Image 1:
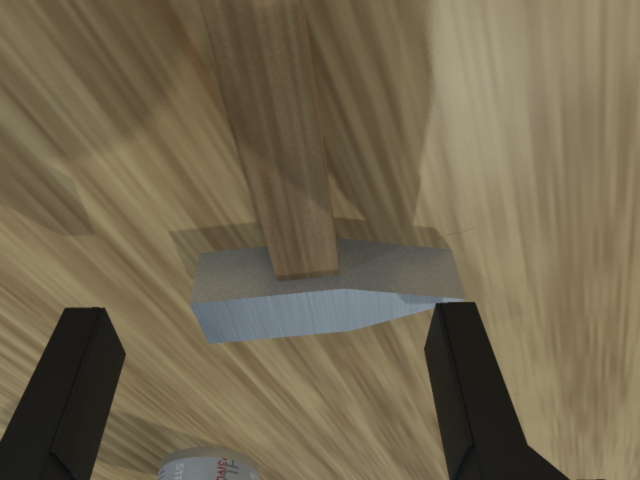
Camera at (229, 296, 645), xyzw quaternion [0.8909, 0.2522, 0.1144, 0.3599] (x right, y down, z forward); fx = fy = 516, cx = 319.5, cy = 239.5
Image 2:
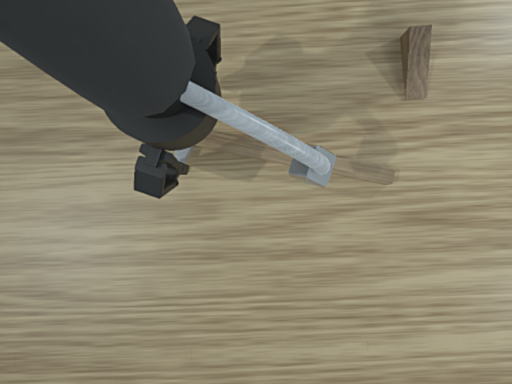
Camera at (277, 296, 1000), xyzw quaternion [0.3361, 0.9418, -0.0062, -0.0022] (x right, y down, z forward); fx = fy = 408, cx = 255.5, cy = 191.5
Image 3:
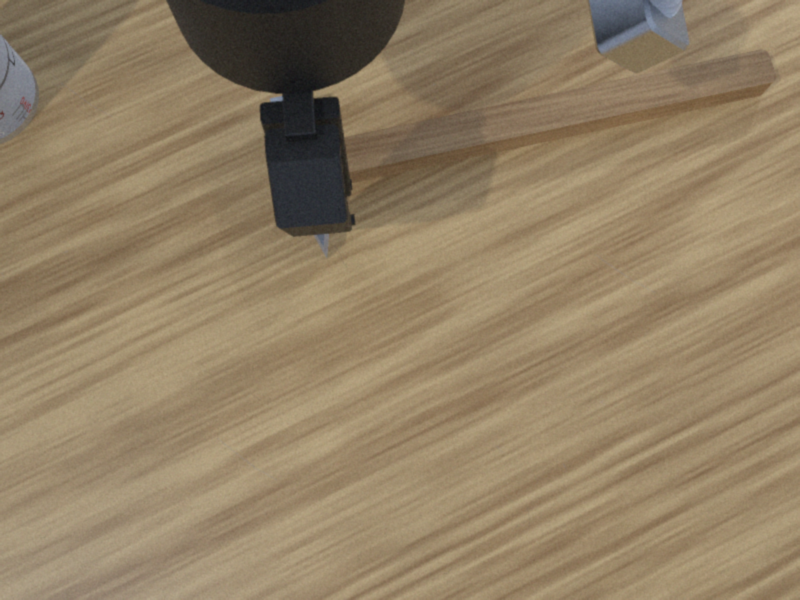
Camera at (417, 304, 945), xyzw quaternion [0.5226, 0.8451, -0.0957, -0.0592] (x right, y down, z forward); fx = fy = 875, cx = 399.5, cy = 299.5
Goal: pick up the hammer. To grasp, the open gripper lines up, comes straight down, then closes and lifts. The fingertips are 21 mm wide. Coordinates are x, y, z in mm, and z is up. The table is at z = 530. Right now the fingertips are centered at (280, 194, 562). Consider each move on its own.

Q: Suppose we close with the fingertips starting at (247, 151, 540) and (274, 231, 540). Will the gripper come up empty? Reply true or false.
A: true

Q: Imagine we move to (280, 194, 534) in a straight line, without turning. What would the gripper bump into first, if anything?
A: The hammer

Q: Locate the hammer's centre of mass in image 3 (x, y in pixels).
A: (344, 155)

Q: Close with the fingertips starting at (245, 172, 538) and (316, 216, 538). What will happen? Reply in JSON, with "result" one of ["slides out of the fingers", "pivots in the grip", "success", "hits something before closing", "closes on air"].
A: {"result": "hits something before closing"}

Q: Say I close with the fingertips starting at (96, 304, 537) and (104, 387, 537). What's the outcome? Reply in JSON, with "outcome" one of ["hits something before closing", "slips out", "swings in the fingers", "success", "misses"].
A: {"outcome": "misses"}

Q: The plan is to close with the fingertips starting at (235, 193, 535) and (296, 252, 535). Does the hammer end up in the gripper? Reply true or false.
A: true

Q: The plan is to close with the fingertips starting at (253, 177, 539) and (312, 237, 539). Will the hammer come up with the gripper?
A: Yes.

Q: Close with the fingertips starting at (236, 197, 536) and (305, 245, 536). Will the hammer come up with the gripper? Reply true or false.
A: true

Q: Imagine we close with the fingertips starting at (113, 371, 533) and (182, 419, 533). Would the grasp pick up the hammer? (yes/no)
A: no

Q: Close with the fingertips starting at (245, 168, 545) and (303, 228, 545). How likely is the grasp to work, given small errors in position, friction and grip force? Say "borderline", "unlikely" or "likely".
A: borderline
